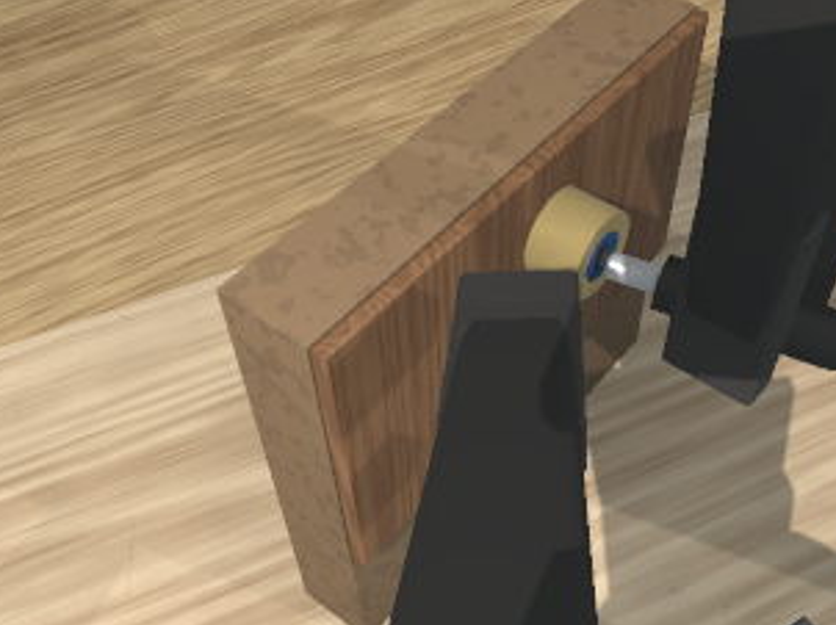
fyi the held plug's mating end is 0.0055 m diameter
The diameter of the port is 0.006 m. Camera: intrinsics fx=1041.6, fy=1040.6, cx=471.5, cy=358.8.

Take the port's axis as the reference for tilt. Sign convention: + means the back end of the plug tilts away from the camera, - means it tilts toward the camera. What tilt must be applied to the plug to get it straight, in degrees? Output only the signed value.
-8.8
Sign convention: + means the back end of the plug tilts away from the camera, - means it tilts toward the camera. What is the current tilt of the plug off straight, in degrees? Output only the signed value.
+8.8
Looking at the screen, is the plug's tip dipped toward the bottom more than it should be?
Yes
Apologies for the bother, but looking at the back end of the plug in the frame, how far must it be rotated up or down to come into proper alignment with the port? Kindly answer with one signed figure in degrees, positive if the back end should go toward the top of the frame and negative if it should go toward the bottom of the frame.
-8.9°
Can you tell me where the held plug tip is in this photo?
(607, 263)
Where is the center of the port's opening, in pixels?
(602, 256)
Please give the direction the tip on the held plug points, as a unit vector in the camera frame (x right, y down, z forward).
[-0.90, -0.34, 0.27]
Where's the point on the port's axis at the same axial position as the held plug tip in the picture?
(610, 260)
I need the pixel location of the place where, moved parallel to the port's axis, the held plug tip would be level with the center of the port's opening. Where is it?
(599, 259)
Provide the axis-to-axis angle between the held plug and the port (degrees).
12.6°
